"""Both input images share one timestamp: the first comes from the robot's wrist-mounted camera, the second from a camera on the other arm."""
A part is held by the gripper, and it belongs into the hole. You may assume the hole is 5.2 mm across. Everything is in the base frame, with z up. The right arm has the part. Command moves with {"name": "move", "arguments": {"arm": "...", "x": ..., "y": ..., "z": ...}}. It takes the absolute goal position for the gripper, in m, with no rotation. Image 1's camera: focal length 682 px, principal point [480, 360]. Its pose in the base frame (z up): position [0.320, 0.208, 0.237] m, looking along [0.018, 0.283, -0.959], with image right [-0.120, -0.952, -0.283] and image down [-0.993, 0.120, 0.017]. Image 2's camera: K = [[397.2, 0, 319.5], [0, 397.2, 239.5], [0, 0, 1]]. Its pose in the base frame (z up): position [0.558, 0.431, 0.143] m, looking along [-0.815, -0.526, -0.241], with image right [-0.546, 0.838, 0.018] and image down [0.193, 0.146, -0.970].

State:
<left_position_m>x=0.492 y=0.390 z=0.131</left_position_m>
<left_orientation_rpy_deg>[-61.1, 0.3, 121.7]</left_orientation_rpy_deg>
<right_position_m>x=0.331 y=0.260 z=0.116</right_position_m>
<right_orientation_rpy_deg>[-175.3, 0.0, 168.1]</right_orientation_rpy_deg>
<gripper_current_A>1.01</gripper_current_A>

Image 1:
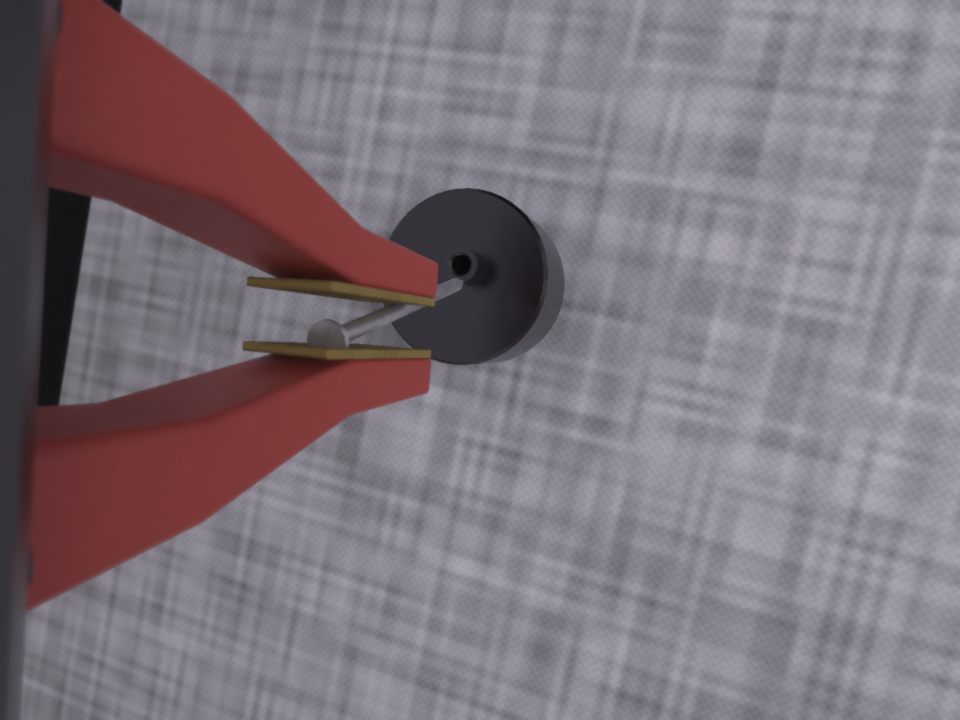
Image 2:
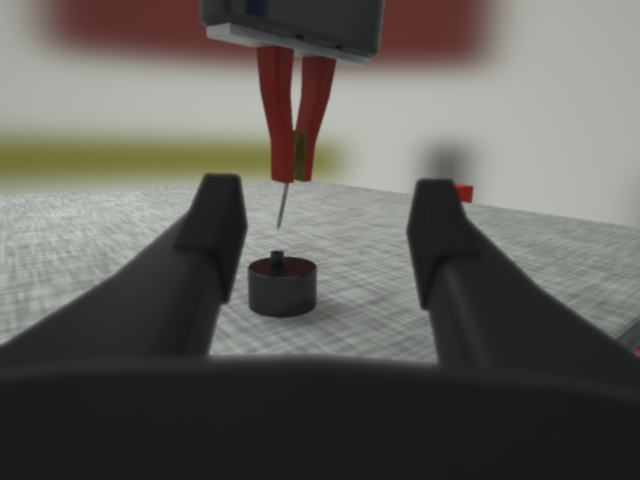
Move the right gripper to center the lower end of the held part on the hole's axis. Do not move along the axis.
{"name": "move", "arguments": {"arm": "right", "x": 0.338, "y": 0.264, "z": 0.116}}

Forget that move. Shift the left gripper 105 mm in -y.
{"name": "move", "arguments": {"arm": "left", "x": 0.492, "y": 0.285, "z": 0.131}}
